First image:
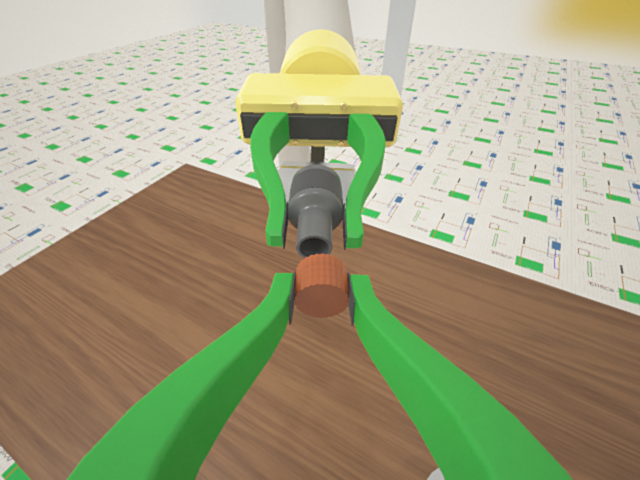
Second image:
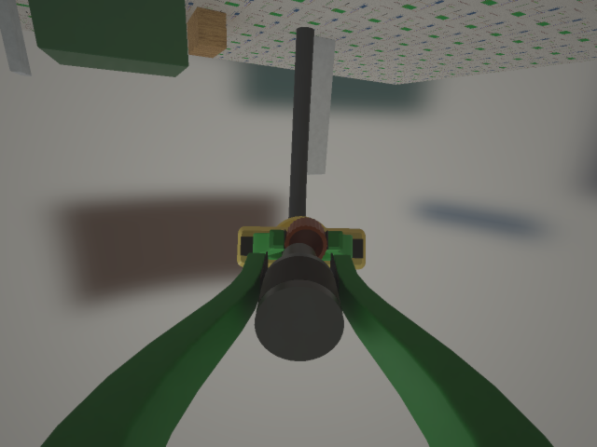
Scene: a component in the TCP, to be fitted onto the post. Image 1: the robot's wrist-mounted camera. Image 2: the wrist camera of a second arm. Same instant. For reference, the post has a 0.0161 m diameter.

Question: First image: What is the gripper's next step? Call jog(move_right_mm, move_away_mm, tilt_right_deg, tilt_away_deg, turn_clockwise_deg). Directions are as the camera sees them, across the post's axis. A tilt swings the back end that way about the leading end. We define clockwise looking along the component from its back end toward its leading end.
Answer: jog(-3.4, -1.4, -1, 3, 0)
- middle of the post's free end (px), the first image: [314, 248]
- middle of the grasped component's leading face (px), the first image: [321, 271]
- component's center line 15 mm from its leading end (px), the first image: [321, 300]
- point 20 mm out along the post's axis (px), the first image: [312, 284]
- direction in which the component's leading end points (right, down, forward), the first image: [0.00, -0.67, 0.74]
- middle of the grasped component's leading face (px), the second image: [305, 245]
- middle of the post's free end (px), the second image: [299, 258]
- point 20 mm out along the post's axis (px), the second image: [299, 242]
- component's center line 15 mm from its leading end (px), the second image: [305, 236]
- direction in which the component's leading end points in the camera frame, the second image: [-0.03, 0.29, -0.96]
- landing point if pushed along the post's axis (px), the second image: [306, 256]
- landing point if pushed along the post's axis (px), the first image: [321, 250]
